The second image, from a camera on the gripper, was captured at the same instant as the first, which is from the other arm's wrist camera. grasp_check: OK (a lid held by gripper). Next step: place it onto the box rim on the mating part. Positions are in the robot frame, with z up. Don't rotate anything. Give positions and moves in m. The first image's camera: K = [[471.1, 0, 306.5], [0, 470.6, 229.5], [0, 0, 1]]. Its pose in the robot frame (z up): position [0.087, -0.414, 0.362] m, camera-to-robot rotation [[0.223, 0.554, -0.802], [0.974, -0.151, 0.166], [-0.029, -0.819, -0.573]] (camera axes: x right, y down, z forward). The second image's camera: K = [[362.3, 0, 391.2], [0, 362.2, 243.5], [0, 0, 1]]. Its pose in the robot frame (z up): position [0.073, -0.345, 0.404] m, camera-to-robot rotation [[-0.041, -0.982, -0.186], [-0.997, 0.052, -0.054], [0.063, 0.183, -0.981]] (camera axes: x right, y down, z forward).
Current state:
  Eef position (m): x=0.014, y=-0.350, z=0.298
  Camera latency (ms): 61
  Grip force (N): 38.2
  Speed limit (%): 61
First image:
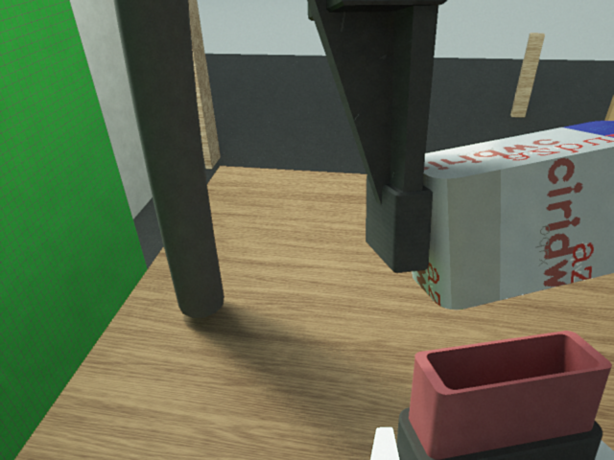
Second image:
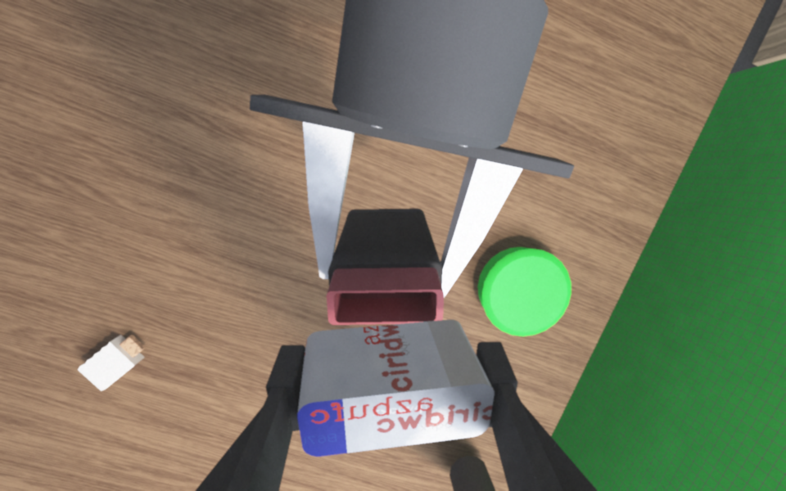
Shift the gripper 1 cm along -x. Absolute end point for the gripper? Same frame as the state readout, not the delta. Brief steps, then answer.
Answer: Now at x=0.014, y=-0.350, z=0.298
Move by x=-0.010, y=0.000, z=0.000
x: 0.014 - 0.010 = 0.004
y: -0.350 + 0.000 = -0.350
z: 0.298 + 0.000 = 0.298
Answer: x=0.004, y=-0.350, z=0.298
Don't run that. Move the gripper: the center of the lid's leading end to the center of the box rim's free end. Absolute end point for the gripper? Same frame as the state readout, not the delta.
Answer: x=0.019, y=-0.351, z=0.272
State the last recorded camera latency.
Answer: 61 ms
